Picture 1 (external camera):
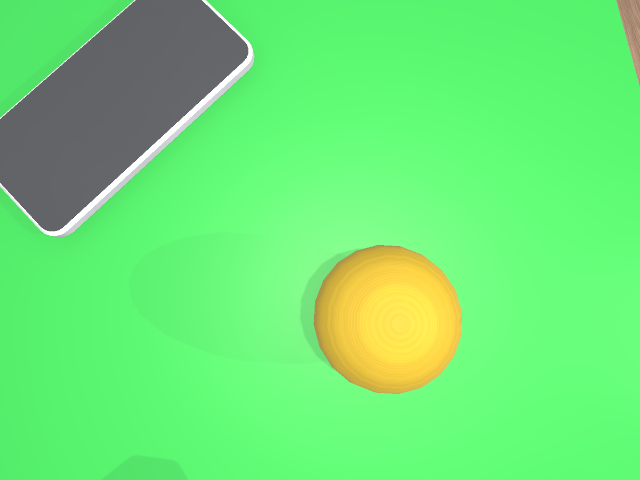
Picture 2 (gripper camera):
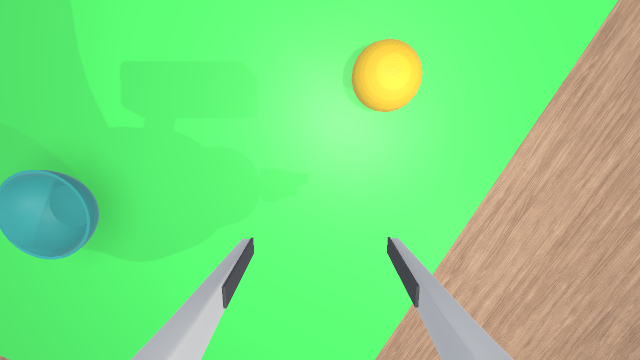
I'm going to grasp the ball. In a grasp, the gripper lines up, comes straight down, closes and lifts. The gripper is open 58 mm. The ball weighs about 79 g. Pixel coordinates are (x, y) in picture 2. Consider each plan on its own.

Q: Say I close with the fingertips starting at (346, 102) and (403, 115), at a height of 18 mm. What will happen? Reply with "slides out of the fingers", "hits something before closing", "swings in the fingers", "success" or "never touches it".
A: slides out of the fingers

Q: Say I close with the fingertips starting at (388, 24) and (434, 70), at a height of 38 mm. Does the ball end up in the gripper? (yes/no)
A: no

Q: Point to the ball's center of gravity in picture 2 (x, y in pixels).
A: (385, 76)
